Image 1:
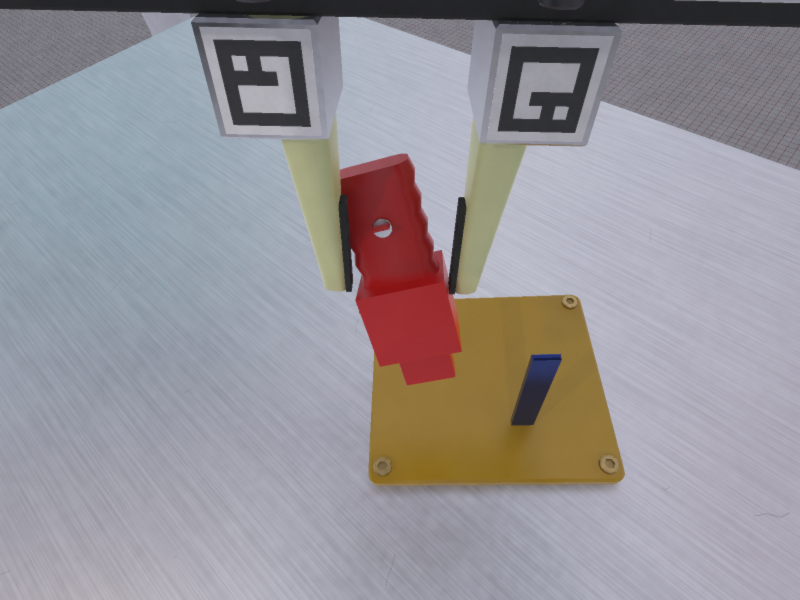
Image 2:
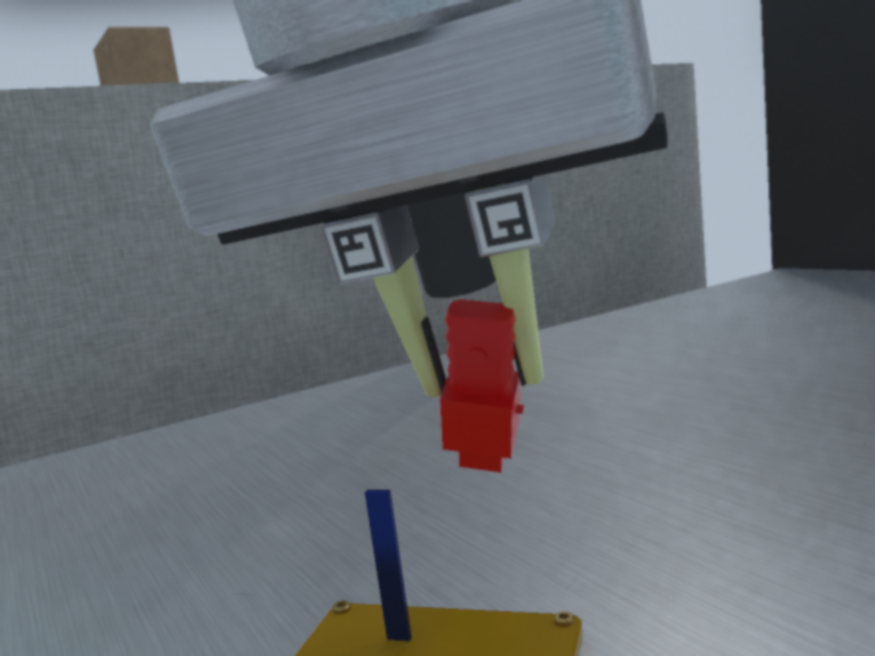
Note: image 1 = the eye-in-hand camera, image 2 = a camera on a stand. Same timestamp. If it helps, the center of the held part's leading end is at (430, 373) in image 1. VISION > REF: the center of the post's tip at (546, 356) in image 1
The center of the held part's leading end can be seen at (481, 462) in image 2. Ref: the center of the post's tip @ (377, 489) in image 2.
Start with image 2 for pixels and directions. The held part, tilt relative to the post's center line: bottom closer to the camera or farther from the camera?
farther
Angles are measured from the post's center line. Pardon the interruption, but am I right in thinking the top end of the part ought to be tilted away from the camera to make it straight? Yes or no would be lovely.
Yes
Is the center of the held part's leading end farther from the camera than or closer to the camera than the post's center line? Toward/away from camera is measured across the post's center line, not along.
closer
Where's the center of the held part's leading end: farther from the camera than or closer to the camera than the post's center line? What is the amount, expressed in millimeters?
4.9 mm closer
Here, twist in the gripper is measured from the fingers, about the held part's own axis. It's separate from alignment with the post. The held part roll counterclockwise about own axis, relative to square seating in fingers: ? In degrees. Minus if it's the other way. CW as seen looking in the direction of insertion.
-2
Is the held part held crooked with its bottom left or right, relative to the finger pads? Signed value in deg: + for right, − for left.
-16
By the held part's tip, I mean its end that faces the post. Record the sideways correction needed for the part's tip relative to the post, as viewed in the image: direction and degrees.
Right, 3°
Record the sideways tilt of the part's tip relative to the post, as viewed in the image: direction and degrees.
Left, 3°
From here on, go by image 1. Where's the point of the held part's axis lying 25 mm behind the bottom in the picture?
(407, 297)
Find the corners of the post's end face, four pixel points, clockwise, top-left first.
(533, 355), (559, 354), (560, 357), (534, 358)
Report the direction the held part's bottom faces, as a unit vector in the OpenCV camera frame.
[0.26, 0.83, 0.49]
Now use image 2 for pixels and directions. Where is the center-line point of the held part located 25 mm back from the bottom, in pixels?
(481, 402)
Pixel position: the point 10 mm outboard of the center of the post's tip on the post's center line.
(372, 460)
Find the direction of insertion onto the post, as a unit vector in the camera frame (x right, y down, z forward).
[0.12, 0.97, 0.19]
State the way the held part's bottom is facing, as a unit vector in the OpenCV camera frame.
[0.03, 0.80, 0.60]
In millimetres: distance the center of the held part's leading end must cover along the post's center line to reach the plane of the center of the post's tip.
6.0 mm
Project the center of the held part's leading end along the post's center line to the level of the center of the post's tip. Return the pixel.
(484, 480)
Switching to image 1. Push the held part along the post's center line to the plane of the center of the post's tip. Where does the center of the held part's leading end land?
(431, 382)
